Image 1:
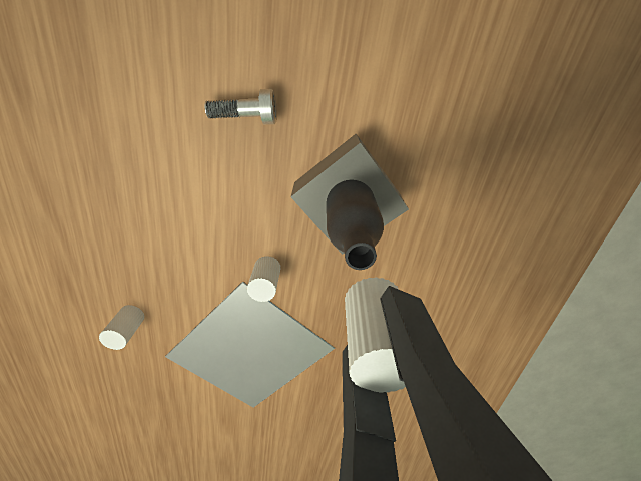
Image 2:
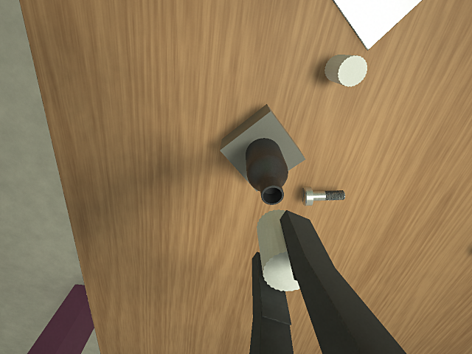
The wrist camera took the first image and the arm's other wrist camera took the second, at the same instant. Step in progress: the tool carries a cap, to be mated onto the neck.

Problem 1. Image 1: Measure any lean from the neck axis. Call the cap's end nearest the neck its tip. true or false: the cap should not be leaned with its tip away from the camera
false

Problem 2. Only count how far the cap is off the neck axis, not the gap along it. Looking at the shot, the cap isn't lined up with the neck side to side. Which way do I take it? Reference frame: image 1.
Left

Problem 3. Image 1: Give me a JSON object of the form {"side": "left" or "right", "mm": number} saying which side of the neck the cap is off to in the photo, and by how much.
{"side": "right", "mm": 1.4}

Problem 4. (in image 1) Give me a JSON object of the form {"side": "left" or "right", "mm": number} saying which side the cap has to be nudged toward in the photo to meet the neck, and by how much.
{"side": "left", "mm": 1.4}

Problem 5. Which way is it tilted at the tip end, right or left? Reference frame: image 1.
right

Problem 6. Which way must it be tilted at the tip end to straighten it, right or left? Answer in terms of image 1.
left

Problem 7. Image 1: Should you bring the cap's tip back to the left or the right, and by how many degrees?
The left, 1.7°
